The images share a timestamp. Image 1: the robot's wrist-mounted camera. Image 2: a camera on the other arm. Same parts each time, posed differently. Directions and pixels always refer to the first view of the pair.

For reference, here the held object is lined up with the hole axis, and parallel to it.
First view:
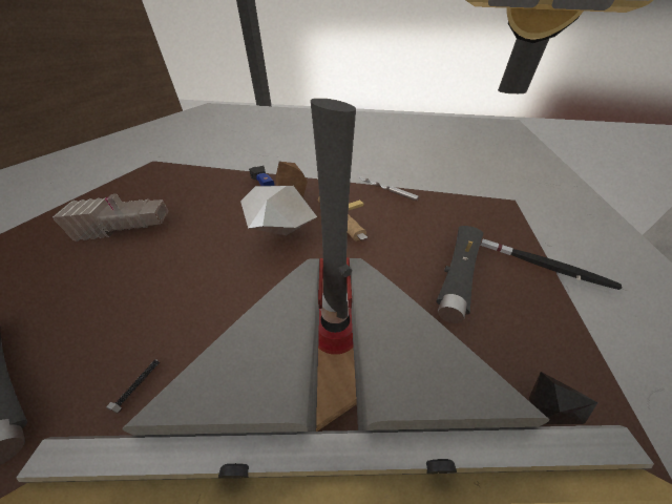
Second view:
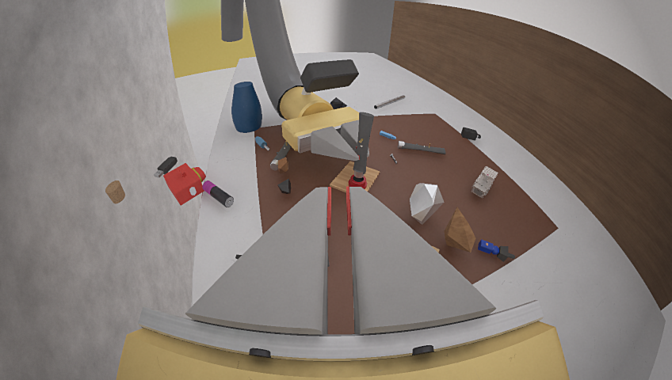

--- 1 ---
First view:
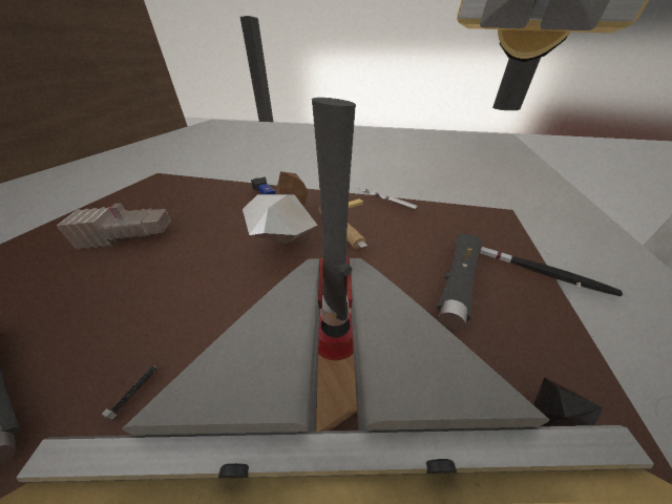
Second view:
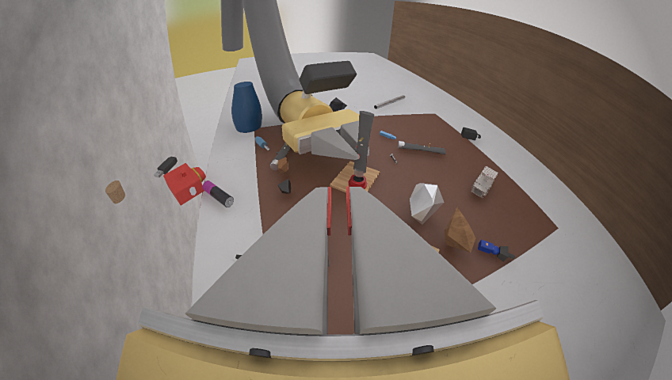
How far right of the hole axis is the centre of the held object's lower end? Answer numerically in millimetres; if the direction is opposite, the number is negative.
-0.1
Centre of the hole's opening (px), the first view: (335,324)
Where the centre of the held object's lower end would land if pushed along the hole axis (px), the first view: (335,324)
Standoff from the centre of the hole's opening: 7.1 mm

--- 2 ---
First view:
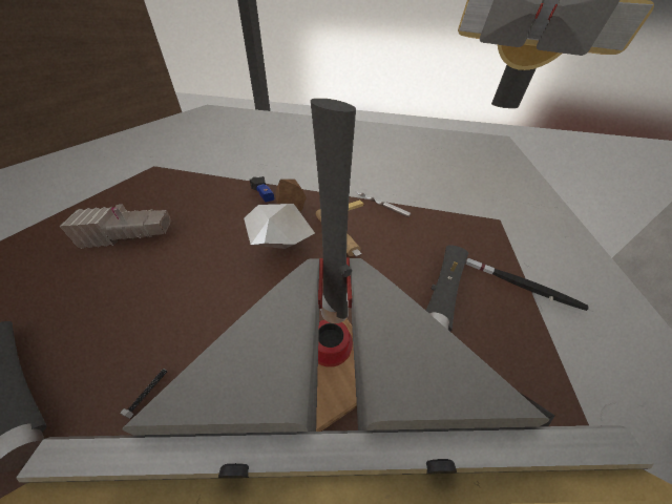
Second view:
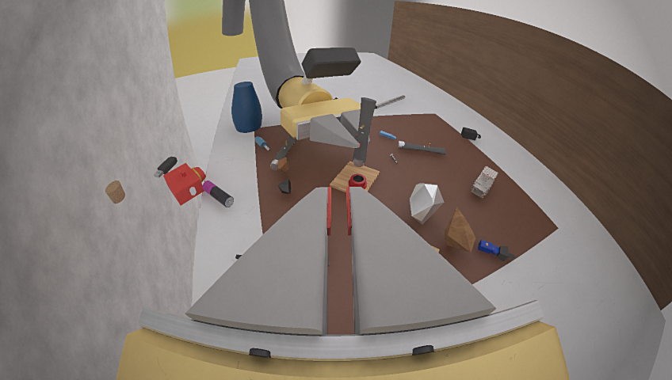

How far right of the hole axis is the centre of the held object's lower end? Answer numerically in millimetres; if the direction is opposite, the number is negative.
+1.8
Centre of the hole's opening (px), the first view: (330,334)
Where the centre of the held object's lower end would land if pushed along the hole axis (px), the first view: (333,337)
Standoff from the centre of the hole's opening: 21.6 mm
